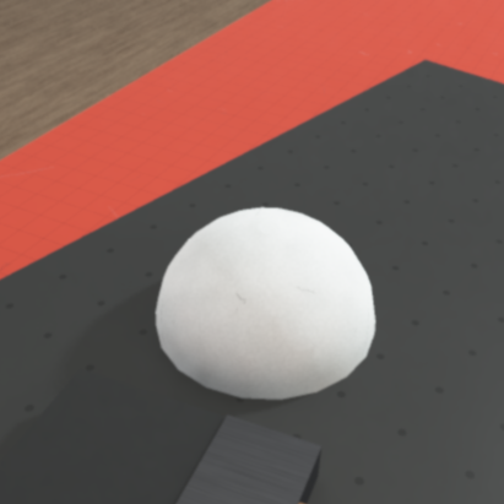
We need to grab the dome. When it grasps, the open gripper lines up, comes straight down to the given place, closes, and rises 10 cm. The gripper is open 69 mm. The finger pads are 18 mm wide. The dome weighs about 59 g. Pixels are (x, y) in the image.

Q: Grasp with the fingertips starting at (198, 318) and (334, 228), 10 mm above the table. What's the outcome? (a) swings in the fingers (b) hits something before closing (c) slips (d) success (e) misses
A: b
